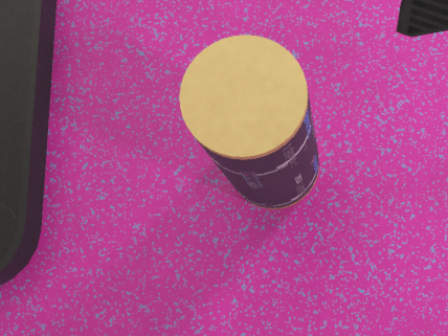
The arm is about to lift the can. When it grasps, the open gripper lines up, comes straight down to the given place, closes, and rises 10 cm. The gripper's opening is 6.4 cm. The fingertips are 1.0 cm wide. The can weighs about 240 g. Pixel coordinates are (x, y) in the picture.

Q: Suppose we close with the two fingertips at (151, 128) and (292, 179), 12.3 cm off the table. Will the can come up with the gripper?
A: No
